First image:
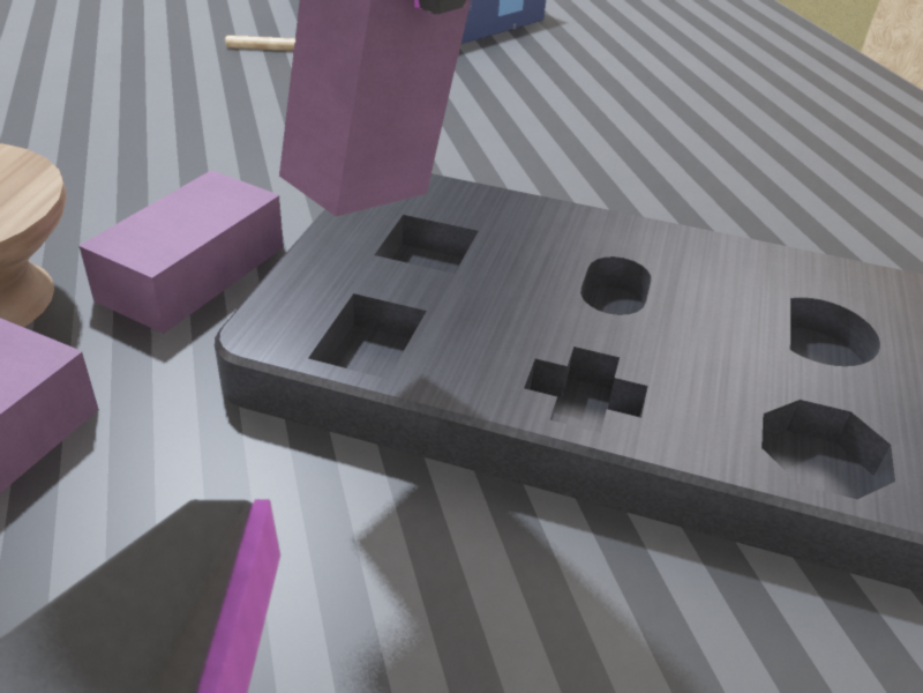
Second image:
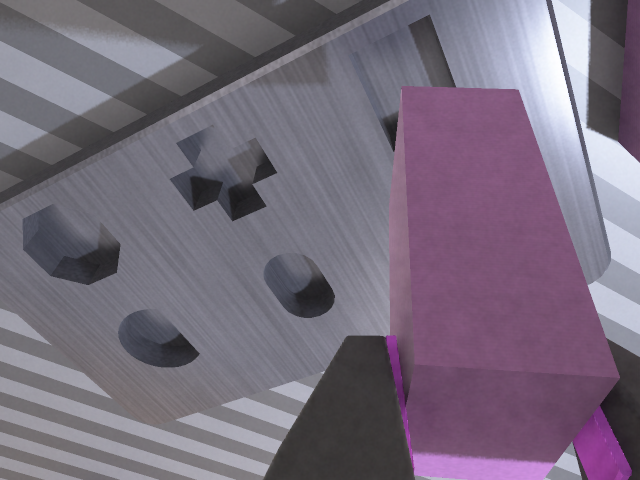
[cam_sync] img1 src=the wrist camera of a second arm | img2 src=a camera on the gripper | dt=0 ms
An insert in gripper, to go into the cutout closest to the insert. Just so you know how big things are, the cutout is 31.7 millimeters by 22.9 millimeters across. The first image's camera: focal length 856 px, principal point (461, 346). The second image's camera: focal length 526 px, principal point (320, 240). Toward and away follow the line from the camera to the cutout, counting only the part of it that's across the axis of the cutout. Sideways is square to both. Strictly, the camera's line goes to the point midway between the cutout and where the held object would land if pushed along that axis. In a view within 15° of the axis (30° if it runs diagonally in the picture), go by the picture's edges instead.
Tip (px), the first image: (354, 185)
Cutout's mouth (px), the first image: (369, 333)
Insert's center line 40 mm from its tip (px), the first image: (383, 17)
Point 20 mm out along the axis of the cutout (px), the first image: (369, 274)
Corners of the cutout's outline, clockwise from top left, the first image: (353, 293), (427, 310), (387, 379), (307, 358)
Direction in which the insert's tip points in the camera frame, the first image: [-0.23, 0.80, 0.56]
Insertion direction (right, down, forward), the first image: [-0.06, 0.77, 0.64]
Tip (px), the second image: (446, 154)
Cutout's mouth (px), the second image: (410, 88)
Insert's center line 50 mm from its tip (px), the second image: (478, 377)
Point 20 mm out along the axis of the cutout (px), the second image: (420, 116)
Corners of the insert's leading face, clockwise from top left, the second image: (401, 85), (518, 89), (484, 211), (388, 207)
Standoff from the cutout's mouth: 47.1 mm
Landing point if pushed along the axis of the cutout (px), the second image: (415, 77)
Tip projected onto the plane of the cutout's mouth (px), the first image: (357, 336)
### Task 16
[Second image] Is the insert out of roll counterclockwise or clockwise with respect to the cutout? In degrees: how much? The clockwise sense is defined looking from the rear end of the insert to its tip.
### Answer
Clockwise, 27 degrees
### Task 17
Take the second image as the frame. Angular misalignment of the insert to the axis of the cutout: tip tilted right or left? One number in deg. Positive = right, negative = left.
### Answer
8
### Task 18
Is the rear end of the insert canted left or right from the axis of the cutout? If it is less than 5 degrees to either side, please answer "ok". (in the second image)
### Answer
Left
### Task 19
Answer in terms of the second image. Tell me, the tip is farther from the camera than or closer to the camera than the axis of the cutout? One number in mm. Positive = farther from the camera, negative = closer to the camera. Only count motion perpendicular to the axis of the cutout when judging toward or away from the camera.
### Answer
-2.3
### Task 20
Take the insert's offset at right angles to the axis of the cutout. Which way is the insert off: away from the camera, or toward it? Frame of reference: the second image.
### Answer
toward
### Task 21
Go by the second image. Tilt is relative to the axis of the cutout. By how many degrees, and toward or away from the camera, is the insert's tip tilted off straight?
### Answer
7 degrees, toward the camera.
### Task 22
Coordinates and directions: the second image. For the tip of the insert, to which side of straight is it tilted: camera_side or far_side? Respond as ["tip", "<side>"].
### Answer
["tip", "camera_side"]
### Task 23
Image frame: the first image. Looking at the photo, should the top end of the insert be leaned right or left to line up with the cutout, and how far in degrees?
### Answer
Left, 10°
